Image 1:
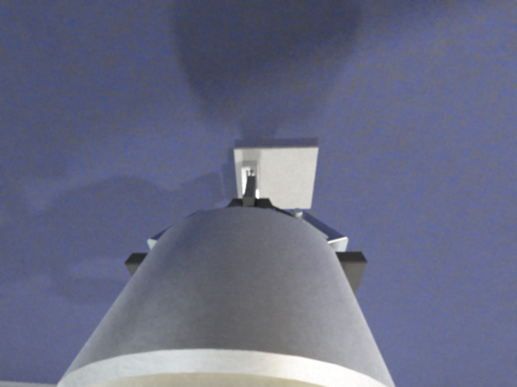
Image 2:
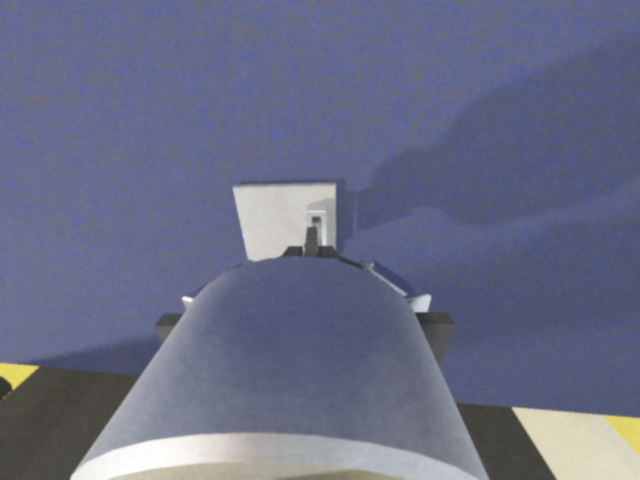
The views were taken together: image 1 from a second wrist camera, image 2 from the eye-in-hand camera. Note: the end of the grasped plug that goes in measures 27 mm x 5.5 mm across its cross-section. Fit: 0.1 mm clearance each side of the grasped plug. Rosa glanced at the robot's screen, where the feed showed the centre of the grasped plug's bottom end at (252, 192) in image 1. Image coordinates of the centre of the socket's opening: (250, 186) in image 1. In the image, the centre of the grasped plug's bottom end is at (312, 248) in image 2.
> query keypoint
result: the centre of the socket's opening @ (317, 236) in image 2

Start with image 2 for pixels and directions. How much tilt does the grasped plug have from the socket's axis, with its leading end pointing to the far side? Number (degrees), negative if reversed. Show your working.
If it were straight, the grasped plug would be seen about 31° from end-on
It's seen about 26° from end-on
Its back end leans 31 - 26 = 5° to the near side, so its leading end points to the far side
Answer: 5
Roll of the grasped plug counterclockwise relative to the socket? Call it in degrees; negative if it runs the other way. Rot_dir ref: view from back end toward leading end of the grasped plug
0
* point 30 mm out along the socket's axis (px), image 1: (247, 208)
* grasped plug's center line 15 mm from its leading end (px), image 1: (250, 205)
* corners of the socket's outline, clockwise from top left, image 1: (245, 170), (253, 169), (254, 201), (247, 202)
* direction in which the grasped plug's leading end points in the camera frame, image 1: [0.04, -0.56, 0.83]
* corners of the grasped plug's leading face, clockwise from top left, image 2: (307, 226), (316, 226), (318, 268), (309, 268)
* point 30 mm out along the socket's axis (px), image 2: (315, 264)
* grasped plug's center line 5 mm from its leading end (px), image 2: (312, 252)
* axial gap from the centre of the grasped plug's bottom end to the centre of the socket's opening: 11.6 mm
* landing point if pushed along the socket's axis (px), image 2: (313, 238)
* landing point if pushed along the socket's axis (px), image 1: (253, 185)
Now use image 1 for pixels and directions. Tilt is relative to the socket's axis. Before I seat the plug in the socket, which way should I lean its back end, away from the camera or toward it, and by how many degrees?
Toward the camera, by 5 degrees.
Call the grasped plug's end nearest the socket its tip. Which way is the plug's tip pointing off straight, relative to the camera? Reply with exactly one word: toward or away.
toward
